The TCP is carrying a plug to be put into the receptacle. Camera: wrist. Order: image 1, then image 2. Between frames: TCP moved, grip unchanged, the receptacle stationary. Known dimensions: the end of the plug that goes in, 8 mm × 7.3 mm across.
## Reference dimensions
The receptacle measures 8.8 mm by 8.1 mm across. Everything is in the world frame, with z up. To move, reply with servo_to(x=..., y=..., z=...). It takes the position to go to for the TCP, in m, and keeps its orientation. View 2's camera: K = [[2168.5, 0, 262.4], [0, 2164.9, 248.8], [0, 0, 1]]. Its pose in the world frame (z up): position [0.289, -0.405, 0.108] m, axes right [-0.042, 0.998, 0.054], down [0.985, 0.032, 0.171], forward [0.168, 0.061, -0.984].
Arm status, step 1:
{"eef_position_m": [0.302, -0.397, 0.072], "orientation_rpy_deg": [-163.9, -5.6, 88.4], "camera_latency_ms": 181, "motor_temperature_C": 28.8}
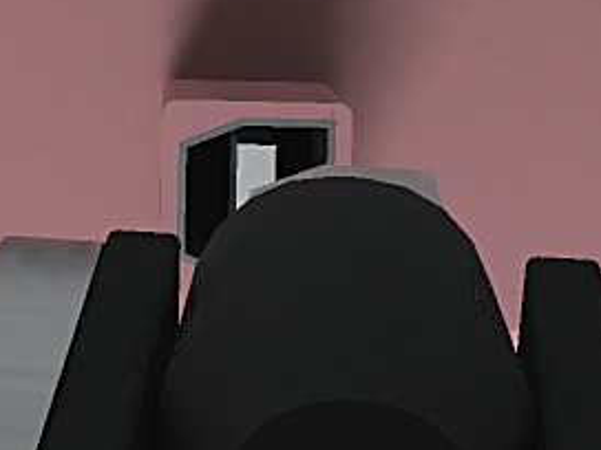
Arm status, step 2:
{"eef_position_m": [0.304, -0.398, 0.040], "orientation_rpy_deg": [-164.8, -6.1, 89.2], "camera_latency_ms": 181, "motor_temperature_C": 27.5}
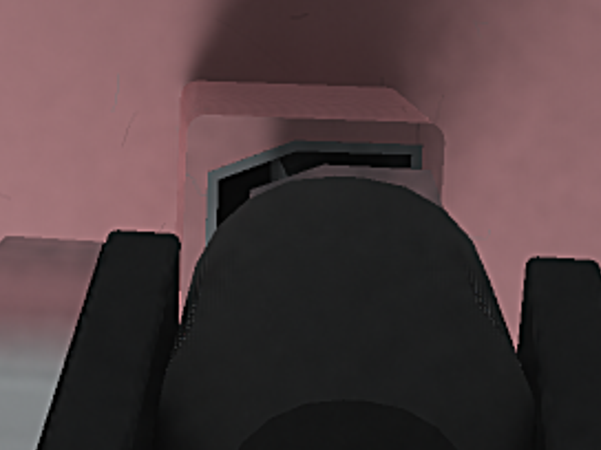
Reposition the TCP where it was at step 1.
servo_to(x=0.302, y=-0.397, z=0.072)
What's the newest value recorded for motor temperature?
27.5 C
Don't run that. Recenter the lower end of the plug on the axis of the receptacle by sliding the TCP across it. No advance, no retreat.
servo_to(x=0.304, y=-0.399, z=0.040)
